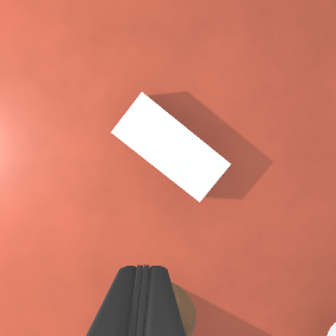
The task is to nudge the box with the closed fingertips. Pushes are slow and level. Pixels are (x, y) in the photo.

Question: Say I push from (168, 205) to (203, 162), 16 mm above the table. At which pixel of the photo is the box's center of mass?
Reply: (171, 147)

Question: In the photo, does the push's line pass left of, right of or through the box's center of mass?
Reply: Right of it

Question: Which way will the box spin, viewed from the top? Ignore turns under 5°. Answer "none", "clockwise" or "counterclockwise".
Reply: counterclockwise
